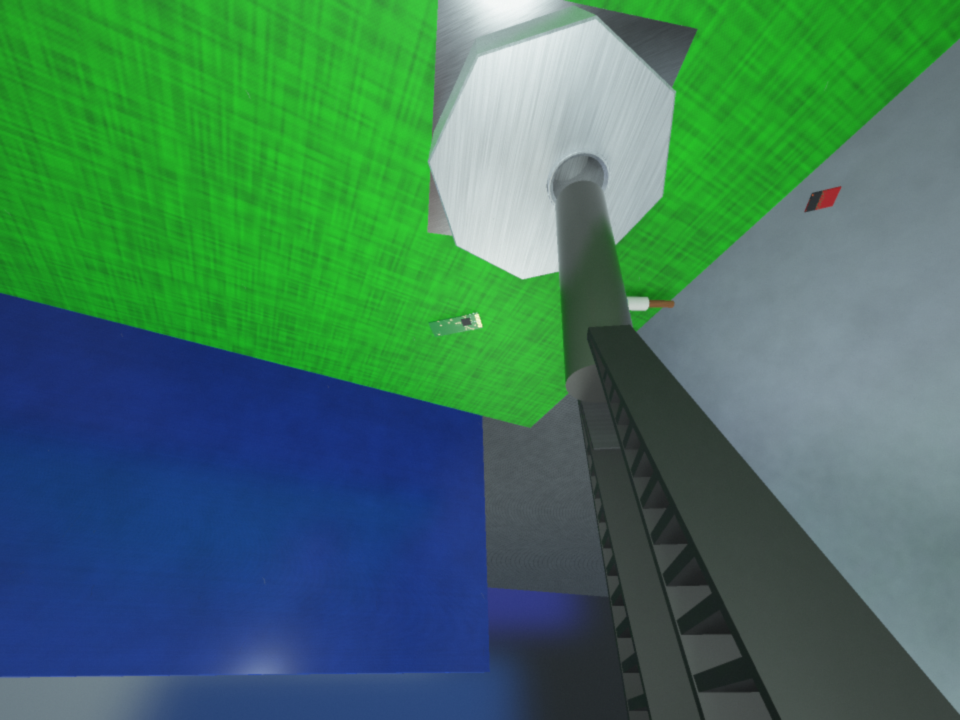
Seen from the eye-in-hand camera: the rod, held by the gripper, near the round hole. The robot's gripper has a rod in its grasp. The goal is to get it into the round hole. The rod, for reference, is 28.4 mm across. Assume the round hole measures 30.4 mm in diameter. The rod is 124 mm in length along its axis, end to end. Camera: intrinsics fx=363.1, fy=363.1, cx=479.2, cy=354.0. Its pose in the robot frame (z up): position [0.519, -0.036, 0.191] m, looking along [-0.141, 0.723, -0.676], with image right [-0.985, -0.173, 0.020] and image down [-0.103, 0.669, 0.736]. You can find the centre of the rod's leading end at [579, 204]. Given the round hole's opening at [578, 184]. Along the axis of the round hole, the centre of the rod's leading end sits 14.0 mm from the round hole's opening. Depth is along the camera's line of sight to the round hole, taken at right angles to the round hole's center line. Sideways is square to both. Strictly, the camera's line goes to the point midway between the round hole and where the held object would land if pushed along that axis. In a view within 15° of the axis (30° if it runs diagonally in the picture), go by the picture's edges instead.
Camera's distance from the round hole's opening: 24.7 cm
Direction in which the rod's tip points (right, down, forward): [0.09, -0.80, 0.59]
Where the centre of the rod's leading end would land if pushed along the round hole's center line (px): [575, 193]

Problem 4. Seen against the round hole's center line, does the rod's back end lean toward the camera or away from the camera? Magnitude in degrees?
1° away

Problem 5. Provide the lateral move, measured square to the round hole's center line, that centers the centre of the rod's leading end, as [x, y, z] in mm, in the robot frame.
[-0.2, -5.8, 0.0]

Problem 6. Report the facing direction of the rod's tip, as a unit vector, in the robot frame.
[-0.09, -0.12, -0.99]

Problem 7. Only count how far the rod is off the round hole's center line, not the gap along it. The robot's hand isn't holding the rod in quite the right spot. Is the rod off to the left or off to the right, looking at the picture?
It's off to the left.

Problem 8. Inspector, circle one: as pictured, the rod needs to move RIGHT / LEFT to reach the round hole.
Right

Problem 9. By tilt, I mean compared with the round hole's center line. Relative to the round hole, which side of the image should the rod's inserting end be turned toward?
Left

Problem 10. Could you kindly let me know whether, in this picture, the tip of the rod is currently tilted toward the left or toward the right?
The tip is tilted toward the right.

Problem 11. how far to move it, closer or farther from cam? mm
closer, 4.0 mm
